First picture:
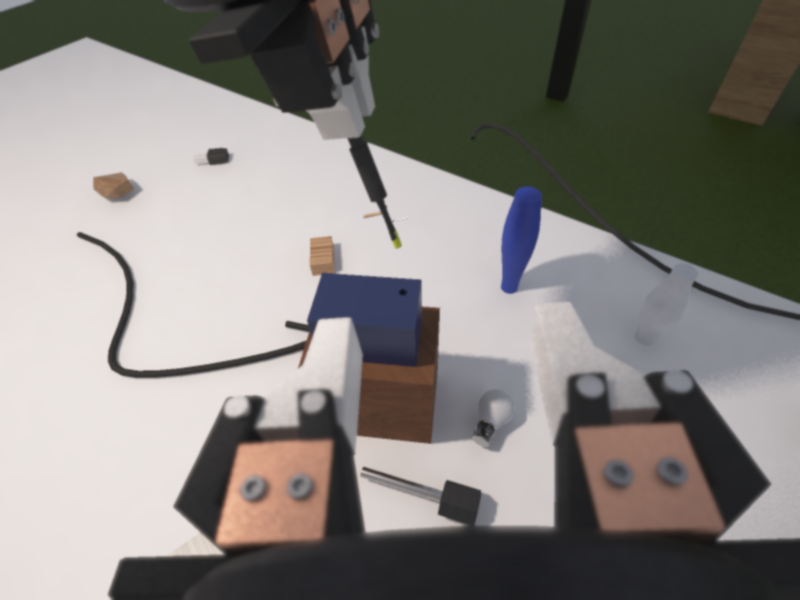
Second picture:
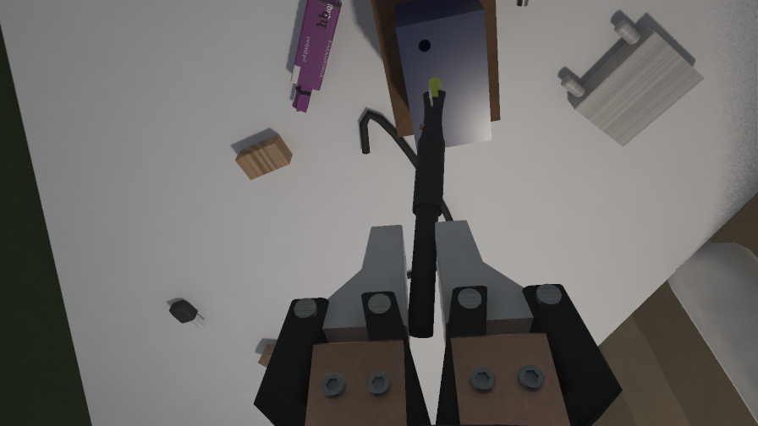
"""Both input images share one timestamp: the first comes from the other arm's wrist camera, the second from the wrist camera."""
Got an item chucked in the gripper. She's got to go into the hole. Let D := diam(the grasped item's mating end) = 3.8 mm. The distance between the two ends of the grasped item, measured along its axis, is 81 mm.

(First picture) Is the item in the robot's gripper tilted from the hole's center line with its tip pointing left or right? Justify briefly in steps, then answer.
Tip at (398, 246)
50 mm back along its center line: (356, 143)
If it were straight, that would be at (392, 148)
The difference has a component of 36.4 px left
At about 2.62 px/mm, that's 36.4 / 2.62 = 13.9 mm
Its back end leans asin(13.9 / 50) = 16° that way, so its tip points right
Answer: right
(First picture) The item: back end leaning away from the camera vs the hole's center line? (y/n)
yes
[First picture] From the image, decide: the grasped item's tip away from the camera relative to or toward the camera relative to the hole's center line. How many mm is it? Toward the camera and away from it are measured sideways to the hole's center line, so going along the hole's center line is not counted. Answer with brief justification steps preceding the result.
The first picture: tip at (398, 246), hole at (403, 292)
The second picture: tip at (435, 81), hole at (424, 45)
Let g be the gap along the axis, d the offset away from the first picture's camera, and s the offset to the right in the first picture
s ≈ -1.1 mm
In the first picture it looks 20.8 mm out along the axis: 0.65 g + 0.76 d = 20.8
In the second picture it looks 1.2 mm across the axis (right is positive): -0.99 d - 0.13 s = 1.2
Solving: g = 33.2 mm, d = -1.1 mm
Answer: 1.1 mm toward
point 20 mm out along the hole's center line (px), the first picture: (401, 264)
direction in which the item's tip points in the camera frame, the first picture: [0.32, 0.74, 0.59]
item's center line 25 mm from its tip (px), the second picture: (431, 141)
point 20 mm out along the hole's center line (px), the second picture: (428, 65)
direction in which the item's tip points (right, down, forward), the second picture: [0.11, -0.84, 0.53]
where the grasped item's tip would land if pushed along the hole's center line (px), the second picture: (428, 47)
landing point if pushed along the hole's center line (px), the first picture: (401, 293)
